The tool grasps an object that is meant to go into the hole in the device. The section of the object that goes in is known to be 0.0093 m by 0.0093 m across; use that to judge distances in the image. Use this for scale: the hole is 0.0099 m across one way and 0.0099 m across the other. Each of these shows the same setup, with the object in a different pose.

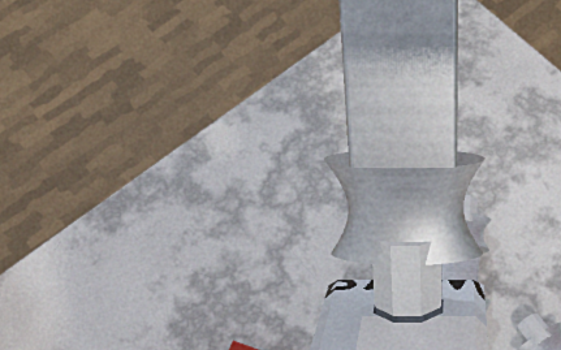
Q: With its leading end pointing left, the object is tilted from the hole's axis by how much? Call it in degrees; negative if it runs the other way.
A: 0

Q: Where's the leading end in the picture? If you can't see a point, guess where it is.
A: (408, 301)

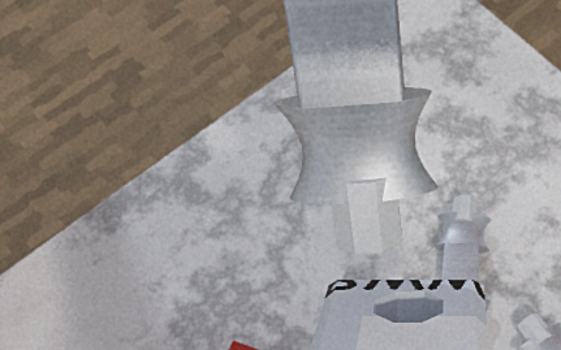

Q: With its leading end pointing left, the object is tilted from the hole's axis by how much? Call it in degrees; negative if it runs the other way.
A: -3

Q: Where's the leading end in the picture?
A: (369, 241)

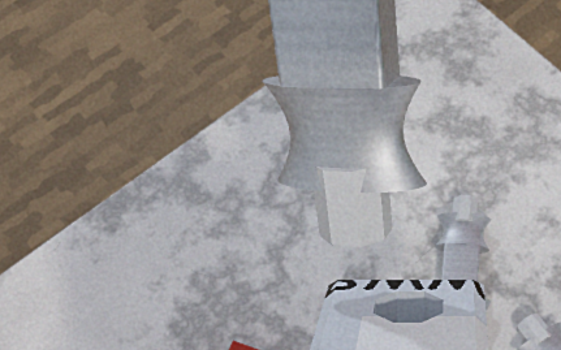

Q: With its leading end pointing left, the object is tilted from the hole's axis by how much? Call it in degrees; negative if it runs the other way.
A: -2

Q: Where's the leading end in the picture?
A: (356, 234)
